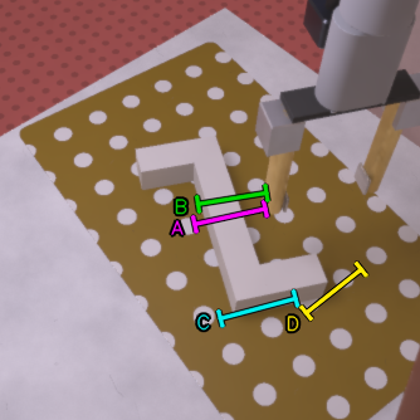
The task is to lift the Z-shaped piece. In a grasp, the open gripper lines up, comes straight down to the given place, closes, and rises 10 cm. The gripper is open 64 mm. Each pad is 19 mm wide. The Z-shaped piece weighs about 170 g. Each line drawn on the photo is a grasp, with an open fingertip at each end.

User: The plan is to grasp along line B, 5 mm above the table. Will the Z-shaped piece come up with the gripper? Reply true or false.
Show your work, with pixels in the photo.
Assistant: Open fingertips: (198, 204) and (266, 192)
Way in: clear.
The fingers overlap it by 22 mm from their tips.
Width at the pads: 28 mm
Once gripped, the pads press on it head-on.
Weight: about 170 g
Center of mass: (224, 219), 26 mm horizontally from the middle of where it's gripped
The pads can hold that.
Answer: true
